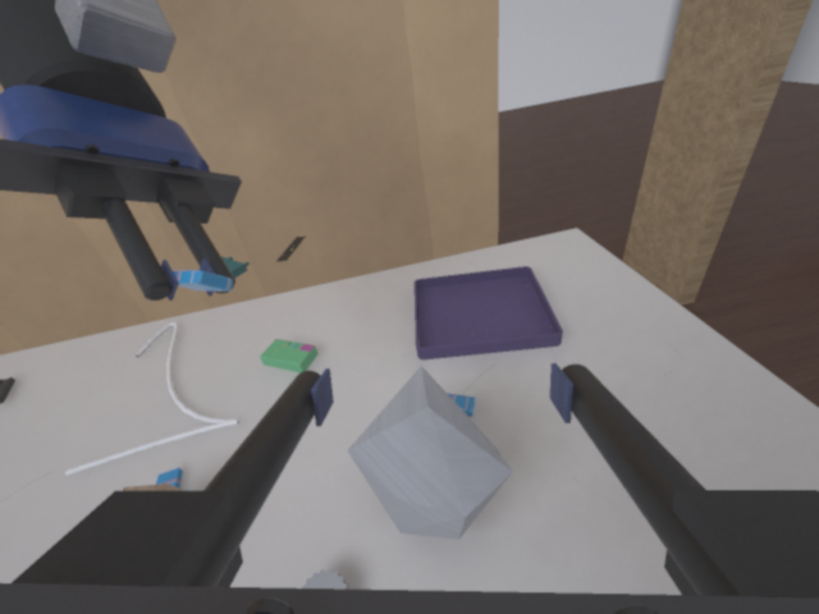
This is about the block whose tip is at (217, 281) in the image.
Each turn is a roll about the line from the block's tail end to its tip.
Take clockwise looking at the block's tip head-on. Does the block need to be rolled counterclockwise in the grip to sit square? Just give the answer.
Yes
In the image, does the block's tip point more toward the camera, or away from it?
Toward
